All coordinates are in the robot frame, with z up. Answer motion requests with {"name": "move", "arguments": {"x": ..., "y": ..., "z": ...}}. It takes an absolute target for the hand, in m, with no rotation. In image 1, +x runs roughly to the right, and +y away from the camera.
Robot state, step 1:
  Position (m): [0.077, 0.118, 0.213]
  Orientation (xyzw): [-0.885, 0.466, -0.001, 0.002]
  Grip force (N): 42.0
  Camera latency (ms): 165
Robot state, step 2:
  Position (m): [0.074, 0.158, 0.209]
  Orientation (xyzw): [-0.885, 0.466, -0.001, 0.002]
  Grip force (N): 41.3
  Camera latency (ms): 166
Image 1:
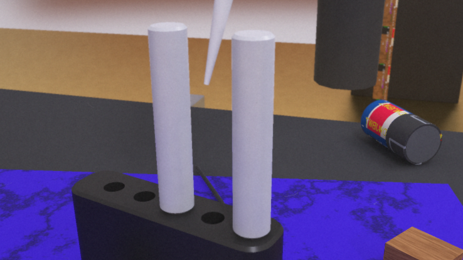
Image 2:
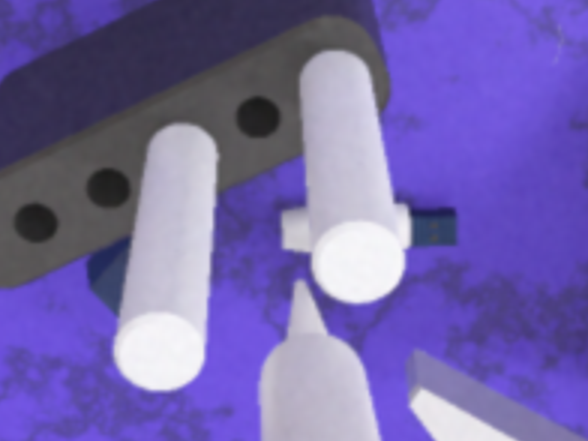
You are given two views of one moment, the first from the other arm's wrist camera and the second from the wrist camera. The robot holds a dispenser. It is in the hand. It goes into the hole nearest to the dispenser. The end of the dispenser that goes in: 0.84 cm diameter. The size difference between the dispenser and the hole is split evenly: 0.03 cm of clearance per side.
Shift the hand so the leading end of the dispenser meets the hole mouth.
{"name": "move", "arguments": {"x": 0.074, "y": 0.167, "z": 0.154}}
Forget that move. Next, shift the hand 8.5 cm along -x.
{"name": "move", "arguments": {"x": -0.011, "y": 0.158, "z": 0.209}}
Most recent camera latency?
166 ms
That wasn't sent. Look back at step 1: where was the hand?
[0.077, 0.118, 0.213]
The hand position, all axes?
[0.074, 0.158, 0.209]
